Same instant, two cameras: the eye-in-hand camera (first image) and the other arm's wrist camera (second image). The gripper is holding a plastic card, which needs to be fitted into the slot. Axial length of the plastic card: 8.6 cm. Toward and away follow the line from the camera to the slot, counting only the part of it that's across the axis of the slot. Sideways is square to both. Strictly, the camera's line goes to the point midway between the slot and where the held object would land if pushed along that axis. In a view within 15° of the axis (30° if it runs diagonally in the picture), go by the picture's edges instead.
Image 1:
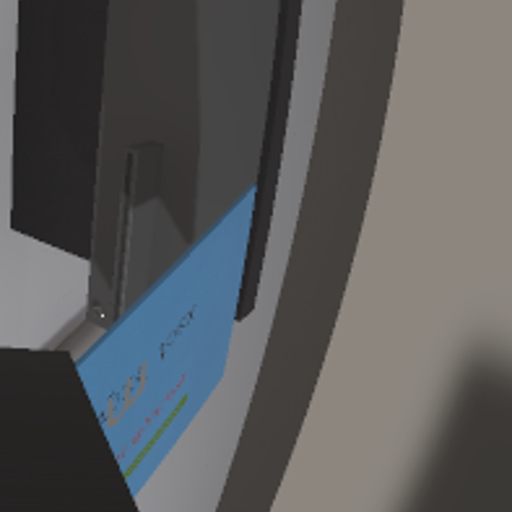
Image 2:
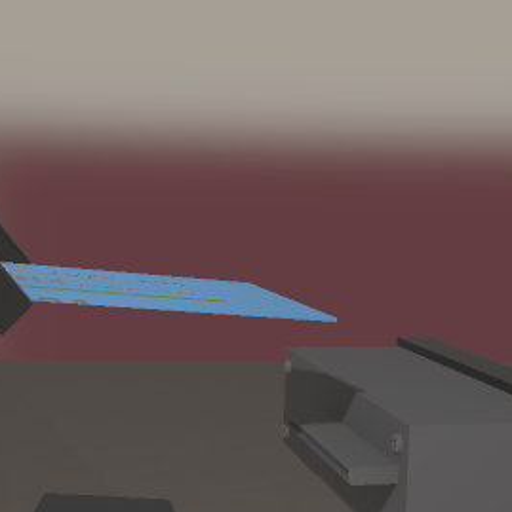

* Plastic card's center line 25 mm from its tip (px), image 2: x=201, y=293
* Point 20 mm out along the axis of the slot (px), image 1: x=71, y=274
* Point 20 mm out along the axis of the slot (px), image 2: x=241, y=446
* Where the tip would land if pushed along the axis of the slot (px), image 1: x=250, y=281
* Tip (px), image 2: x=289, y=300
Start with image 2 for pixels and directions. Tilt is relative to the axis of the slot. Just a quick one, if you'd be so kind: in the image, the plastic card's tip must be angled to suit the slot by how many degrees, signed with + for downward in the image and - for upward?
-3°
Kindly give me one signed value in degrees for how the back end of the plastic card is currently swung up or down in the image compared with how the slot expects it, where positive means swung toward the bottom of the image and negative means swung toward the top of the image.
-3°
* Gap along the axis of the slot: 6.9 mm
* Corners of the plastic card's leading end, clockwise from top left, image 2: x=251, y=283, x=335, y=317, x=334, y=320, x=251, y=286
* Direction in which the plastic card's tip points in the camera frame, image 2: [0.93, 0.07, 0.37]
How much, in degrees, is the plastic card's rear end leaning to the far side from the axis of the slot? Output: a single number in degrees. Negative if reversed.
-11
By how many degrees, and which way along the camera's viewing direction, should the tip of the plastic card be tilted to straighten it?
11° toward the camera
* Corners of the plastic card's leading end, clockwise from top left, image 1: x=251, y=189, x=255, y=190, x=224, y=372, x=221, y=370
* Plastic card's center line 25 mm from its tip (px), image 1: x=187, y=355
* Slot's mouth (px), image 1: x=121, y=252
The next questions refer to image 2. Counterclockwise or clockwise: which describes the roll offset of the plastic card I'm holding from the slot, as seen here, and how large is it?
Clockwise, 3°.
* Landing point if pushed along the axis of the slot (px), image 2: x=314, y=300
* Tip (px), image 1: x=237, y=291
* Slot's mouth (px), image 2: x=315, y=444
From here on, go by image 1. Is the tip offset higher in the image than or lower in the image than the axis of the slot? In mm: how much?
22.1 mm lower
